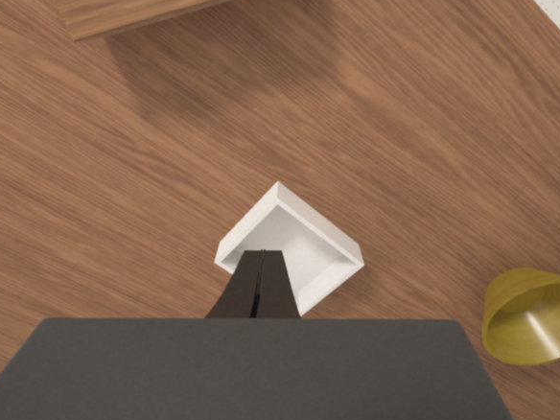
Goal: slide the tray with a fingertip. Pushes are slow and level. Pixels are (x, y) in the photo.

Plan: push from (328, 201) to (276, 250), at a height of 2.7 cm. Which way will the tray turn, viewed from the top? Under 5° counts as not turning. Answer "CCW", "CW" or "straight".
CCW
